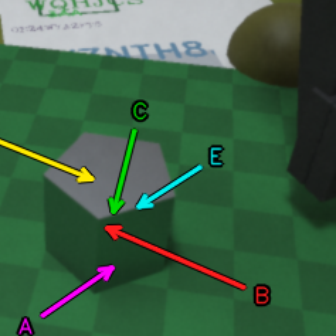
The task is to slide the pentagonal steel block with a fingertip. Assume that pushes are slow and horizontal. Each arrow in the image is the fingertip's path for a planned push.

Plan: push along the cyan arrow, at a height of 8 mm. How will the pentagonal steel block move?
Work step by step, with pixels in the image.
The push goes from (200, 167) to (138, 206).
In the image, it goes mostly left.
The center of mass is at (109, 210). Projected to the push's height, it's at (107, 227).
The push's line passes through the center of mass.
Pushing left, through the center of mass, slides it with almost no turn.
Answer: It slides along with almost no turn.
